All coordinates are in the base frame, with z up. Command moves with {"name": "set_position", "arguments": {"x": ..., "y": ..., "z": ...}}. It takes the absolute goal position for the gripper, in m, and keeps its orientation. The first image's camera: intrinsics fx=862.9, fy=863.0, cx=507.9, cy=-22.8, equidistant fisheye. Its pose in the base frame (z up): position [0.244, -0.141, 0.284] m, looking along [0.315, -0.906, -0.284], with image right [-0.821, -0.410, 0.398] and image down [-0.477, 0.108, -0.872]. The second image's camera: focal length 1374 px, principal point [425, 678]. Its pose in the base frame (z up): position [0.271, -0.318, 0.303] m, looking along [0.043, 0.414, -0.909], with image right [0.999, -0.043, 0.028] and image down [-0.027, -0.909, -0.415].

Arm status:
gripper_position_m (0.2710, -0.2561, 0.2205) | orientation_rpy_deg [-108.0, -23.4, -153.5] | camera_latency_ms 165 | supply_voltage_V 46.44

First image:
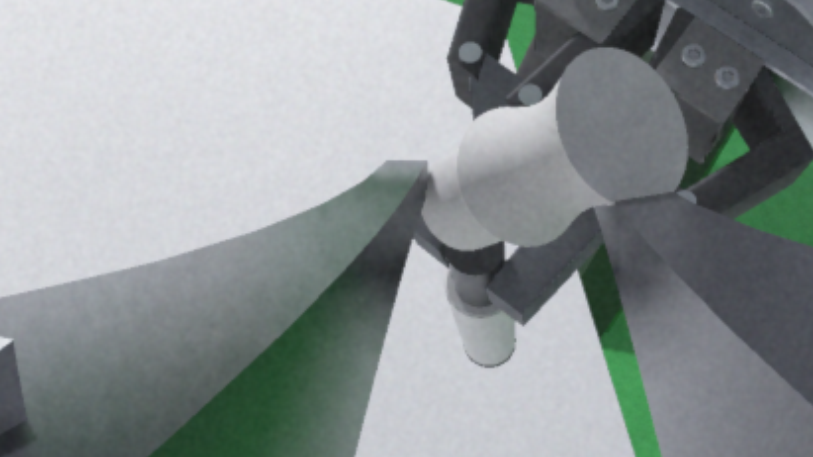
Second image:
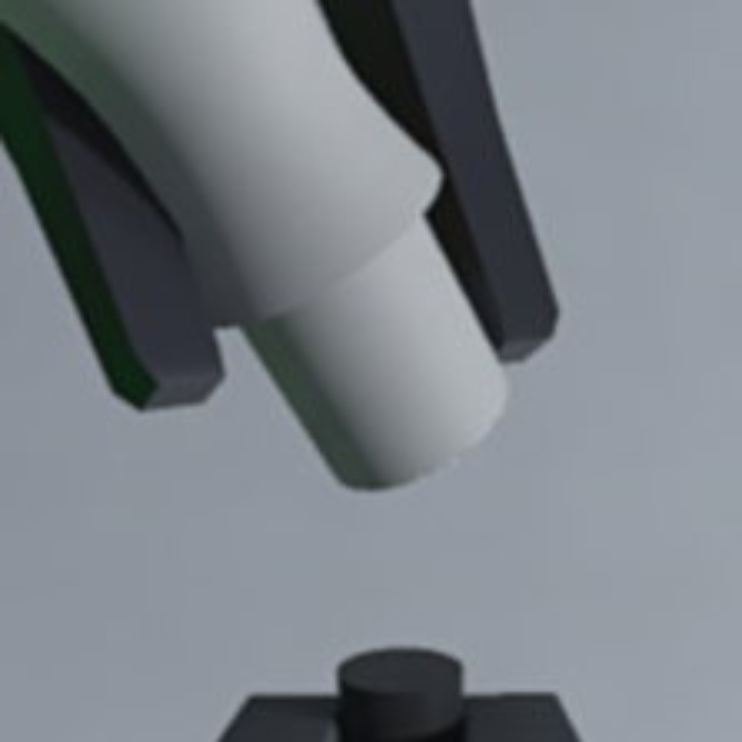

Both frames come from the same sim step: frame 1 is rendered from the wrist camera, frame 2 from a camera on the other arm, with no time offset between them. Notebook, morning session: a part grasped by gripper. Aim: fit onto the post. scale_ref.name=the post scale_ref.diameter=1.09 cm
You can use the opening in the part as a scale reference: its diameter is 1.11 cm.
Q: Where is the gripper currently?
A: (0.2710, -0.2561, 0.2205)

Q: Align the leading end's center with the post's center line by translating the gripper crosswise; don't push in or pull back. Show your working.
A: Now at (0.2710, -0.2561, 0.2205)
Move by (-0.0019, 0.0004, -0.0004)
x: 0.2710 - 0.0019 = 0.2691
y: -0.2561 + 0.0004 = -0.2557
z: 0.2205 - 0.0004 = 0.2201
Answer: {"name": "set_position", "arguments": {"x": 0.2691, "y": -0.2557, "z": 0.2201}}

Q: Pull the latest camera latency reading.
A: 165 ms
